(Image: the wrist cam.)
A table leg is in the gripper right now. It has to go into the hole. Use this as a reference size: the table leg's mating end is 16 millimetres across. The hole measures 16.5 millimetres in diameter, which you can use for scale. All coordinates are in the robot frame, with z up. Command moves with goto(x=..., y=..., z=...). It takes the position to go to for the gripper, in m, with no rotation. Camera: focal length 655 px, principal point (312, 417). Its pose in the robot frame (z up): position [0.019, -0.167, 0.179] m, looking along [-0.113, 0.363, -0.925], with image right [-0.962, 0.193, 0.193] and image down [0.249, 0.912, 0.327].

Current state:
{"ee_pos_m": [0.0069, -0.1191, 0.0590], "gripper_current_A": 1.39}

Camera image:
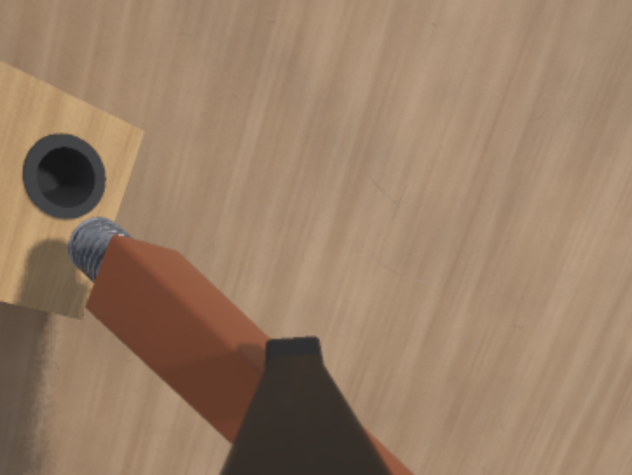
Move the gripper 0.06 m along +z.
goto(x=0.0069, y=-0.1191, z=0.1190)
